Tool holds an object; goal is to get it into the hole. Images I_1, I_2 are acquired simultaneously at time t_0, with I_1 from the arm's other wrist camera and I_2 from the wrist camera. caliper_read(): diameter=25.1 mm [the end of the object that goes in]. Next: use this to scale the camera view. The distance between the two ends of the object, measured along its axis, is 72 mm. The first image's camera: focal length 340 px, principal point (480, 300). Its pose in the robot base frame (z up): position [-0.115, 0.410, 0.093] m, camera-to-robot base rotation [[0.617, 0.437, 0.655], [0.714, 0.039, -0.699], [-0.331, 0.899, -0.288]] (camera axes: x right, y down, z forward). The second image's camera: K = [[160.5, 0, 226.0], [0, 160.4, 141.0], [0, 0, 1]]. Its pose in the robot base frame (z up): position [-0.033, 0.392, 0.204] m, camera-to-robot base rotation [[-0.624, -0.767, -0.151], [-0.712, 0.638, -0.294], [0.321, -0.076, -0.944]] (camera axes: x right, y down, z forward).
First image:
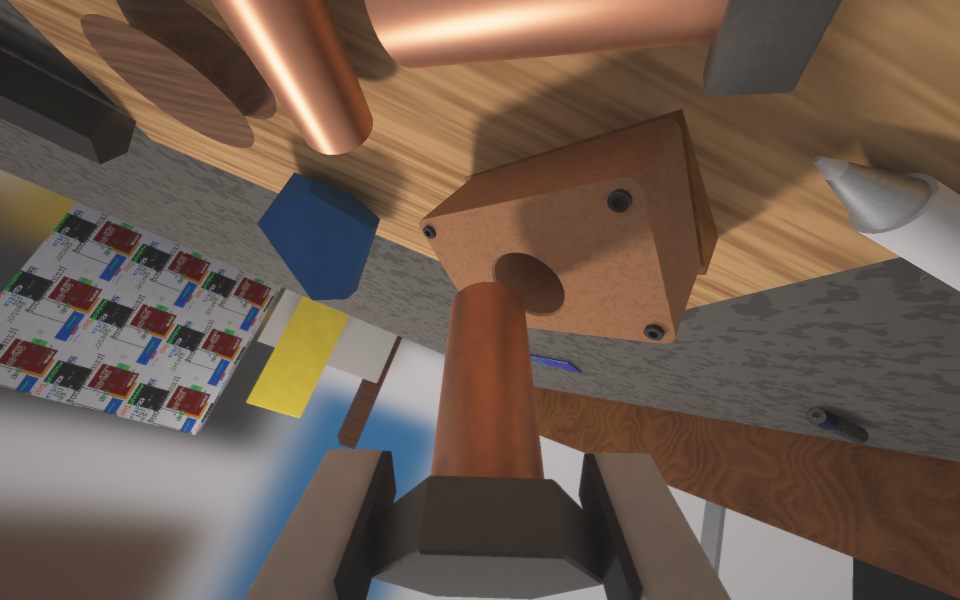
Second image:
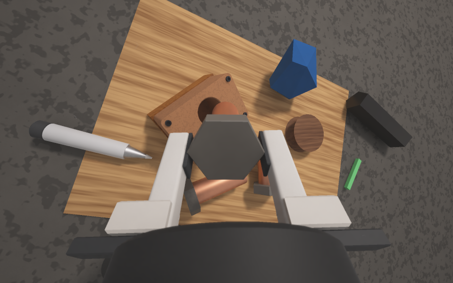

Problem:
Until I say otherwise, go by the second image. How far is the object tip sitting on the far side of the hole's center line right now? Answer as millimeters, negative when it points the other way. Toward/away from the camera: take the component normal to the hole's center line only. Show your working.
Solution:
The second image: tip at (225, 114), hole at (211, 112)
The first image: tip at (487, 310), hole at (526, 286)
Let g be the gap along the axis, d the offset away from the second image's camera, and s the offset downward in the second image
s ≈ 0.0 mm
In the second image it looks 13.5 mm out along the axis: 0.47 g + 0.88 d = 13.5
In the first image it looks 14.5 mm out along the axis: 0.79 g + 0.05 d - 0.62 s = 14.5
Solving: g = 18.0 mm, d = 5.7 mm
=> 5.7
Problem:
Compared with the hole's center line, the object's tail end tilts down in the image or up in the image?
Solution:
down
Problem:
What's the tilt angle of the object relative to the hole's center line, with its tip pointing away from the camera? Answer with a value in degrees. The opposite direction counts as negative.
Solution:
29
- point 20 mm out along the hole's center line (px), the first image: (498, 323)
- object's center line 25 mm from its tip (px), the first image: (487, 370)
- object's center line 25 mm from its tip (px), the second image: (225, 123)
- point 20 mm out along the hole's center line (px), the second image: (221, 114)
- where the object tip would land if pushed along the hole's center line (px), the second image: (215, 113)
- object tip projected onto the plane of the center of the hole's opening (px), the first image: (514, 277)
